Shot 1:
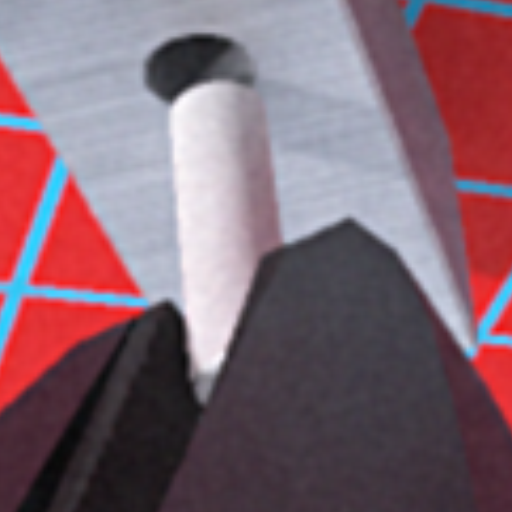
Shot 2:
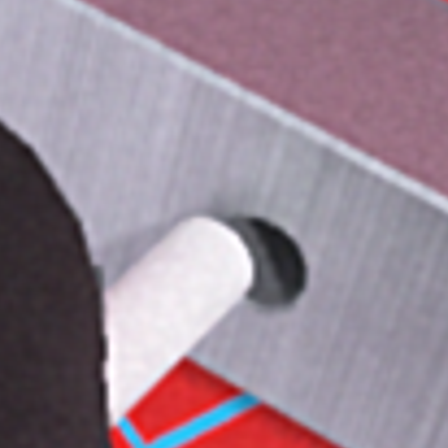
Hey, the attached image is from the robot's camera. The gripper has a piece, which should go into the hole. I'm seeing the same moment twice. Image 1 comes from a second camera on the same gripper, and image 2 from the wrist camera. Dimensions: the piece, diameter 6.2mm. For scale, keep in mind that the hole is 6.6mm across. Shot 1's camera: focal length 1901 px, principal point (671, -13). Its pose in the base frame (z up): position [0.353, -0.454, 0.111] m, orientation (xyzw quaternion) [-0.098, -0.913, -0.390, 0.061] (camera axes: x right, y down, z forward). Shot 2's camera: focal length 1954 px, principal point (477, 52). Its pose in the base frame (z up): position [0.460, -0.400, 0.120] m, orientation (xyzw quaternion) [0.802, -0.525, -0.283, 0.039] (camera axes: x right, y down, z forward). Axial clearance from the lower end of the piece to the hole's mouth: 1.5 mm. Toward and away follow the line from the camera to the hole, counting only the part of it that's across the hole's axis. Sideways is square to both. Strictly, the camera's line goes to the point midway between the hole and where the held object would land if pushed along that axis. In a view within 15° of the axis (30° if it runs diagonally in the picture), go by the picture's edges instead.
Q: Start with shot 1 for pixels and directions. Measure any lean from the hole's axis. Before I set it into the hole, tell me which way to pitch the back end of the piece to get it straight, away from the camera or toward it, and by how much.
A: Away from the camera by 2°

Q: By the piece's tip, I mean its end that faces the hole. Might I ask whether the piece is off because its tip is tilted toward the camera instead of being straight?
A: No

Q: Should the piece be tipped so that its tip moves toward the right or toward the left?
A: Its tip should move toward the right.

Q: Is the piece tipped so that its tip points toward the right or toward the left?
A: Its tip points toward the left.

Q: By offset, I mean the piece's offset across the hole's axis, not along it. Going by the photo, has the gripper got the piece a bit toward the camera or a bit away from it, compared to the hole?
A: A bit away from the camera, 2.6 mm.

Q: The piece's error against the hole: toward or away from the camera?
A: Away

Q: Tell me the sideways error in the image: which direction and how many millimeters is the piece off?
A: Right, 1.1 mm

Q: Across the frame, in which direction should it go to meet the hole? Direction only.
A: left
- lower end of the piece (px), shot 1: (218, 114)
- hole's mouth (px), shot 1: (200, 72)
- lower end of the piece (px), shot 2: (211, 259)
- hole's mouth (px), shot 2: (260, 265)
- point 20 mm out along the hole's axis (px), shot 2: (83, 422)
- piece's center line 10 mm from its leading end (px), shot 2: (127, 340)
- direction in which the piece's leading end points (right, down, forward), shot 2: [0.41, -0.42, 0.81]
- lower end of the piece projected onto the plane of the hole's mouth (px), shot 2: (223, 249)
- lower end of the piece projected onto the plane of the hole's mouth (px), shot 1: (218, 98)

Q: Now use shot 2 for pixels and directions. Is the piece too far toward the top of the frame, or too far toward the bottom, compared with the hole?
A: Too far toward the top

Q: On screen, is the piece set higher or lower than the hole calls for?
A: higher
